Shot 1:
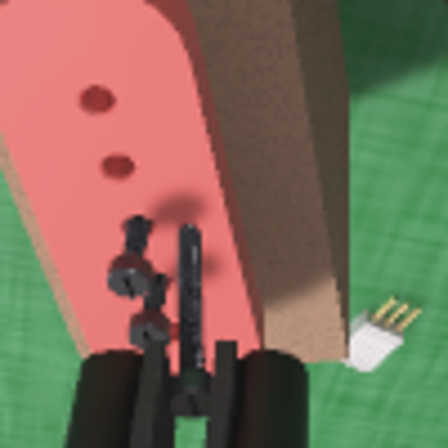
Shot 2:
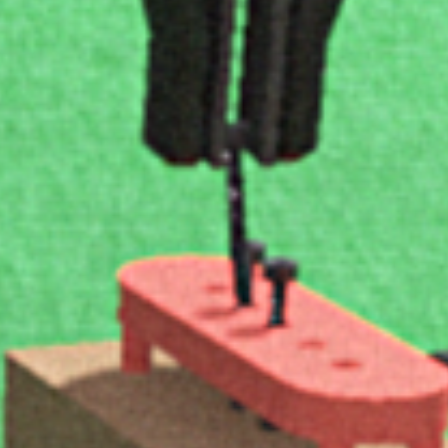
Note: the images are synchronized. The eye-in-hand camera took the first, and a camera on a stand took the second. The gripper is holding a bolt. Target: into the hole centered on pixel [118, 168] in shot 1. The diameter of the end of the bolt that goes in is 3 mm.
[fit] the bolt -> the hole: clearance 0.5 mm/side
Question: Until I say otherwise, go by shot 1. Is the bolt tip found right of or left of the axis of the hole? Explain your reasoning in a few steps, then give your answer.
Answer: Tip at (188, 231), hole at (118, 168)
Gap along the axis ≈ 6.0 mm
Pushed straight in, it lands at (193, 197)
Its miss has a component of 78.4 px right
Scale that way ≈ 8.09 px/mm
Offset = 78.4 / 8.09 = 9.7 mm
So: Right
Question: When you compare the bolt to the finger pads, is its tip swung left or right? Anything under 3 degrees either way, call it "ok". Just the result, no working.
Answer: Left
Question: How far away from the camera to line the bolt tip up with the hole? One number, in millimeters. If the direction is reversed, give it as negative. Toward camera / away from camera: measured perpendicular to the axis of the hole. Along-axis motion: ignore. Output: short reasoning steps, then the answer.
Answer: Shot 1: tip at (188, 231), hole at (118, 168)
Shot 2: tip at (241, 297), hole at (309, 343)
Let g be the gap along the axis, d the offset away from shot 1's camera, and s the offset to the right in shot 1
s ≈ 9.7 mm
In shot 1 it looks 5.9 mm out along the axis: 0.68 g + 0.73 d - 0.04 s = 5.9
In shot 2 it looks 6.2 mm out along the axis: 0.96 g + 0.27 d - 0.04 s = 6.2
Solving: g = 6.0 mm, d = 3.0 mm
So: -3.0
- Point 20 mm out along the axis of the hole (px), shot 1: (94, 290)
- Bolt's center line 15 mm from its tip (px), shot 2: (235, 199)
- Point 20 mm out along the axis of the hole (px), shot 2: (317, 210)
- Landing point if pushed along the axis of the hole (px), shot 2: (239, 337)
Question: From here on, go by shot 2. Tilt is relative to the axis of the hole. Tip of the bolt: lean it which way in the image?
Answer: Left
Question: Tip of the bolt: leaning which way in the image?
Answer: Right
